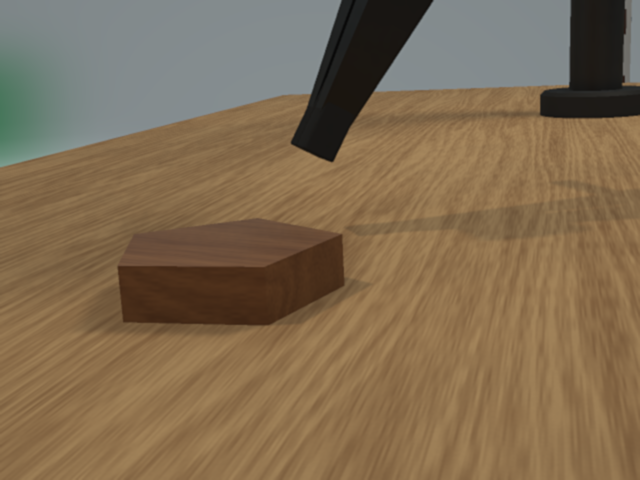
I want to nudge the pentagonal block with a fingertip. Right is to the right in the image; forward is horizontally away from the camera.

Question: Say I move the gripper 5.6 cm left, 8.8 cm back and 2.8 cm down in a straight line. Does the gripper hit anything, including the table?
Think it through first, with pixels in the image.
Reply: Path of the gripper's tip: [311, 153] to [119, 298]
Height above the table: 3.1 cm to 0.3 cm
After 4.8 cm, a finger hits the pentagonal block at [260, 218].
Answer: Yes
